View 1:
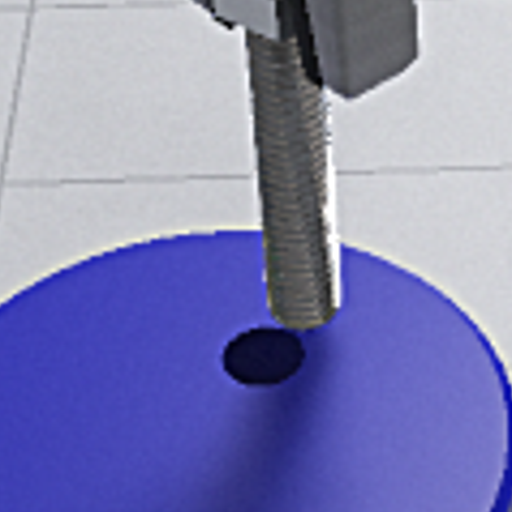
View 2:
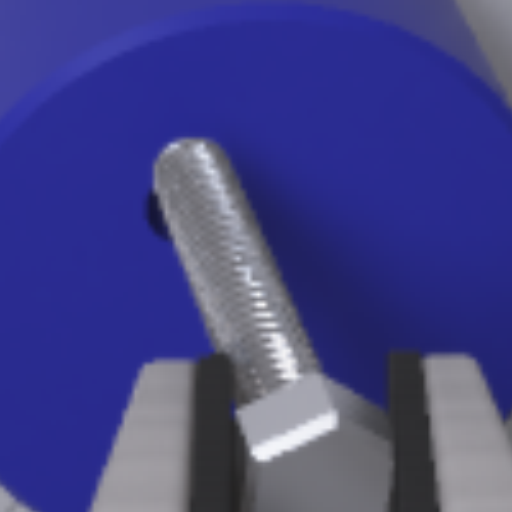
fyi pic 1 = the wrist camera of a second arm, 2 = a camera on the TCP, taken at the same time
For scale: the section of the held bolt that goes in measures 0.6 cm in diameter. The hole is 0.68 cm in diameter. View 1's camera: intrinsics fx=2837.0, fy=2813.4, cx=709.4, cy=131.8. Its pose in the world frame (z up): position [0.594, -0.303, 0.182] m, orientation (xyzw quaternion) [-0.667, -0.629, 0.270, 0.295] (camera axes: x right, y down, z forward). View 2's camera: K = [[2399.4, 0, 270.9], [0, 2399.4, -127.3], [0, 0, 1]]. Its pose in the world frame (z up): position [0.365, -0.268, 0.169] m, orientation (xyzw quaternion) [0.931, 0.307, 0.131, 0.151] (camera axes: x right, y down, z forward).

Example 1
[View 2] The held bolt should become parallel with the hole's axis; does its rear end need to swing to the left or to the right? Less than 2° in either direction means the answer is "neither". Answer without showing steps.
Left

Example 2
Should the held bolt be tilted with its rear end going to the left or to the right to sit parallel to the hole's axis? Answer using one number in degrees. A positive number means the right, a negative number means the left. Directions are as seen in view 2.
-4

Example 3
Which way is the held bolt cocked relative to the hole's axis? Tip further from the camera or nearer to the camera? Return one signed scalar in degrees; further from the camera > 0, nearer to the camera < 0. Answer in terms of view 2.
-1

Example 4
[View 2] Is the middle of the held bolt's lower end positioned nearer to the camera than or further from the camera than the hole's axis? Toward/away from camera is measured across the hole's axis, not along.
Nearer

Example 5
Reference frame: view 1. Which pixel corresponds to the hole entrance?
(263, 356)

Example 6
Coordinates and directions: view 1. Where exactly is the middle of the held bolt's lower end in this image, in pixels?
(304, 306)

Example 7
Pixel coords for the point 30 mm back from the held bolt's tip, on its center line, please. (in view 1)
(285, 46)

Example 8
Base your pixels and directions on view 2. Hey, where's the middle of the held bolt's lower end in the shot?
(190, 170)

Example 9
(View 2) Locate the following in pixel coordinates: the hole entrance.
(189, 206)

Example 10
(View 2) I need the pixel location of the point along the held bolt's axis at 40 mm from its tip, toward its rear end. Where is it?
(320, 490)

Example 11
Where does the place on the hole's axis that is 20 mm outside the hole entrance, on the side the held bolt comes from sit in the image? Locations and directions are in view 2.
(225, 350)

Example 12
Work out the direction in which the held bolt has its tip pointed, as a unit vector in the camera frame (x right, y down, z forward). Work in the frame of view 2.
[-0.22, -0.36, 0.91]

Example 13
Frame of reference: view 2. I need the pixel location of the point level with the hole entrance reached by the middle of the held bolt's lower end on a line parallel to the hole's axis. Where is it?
(186, 153)

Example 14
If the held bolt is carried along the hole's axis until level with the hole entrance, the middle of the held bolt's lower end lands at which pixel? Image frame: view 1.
(307, 328)

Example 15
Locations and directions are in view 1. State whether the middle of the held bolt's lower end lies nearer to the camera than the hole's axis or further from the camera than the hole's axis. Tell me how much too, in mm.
Further, 2.4 mm

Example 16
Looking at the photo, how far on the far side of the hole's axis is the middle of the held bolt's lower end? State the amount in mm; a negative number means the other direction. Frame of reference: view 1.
2.4
